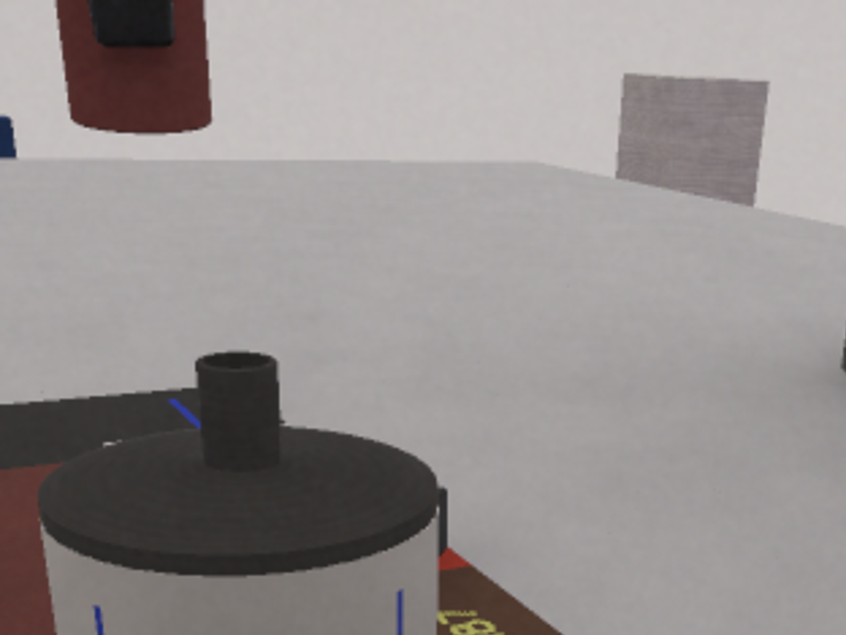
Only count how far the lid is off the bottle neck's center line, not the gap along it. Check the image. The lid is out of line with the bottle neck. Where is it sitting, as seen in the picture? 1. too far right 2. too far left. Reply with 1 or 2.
2

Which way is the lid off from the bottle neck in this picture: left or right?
left

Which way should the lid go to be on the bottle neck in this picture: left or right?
right

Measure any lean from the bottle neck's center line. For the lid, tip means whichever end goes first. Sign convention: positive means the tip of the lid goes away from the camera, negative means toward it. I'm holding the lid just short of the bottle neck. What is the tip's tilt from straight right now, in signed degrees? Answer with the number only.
7

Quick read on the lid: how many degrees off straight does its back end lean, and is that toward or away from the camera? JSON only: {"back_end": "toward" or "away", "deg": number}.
{"back_end": "toward", "deg": 7}

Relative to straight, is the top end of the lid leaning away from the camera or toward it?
It leans 7 degrees toward the camera.
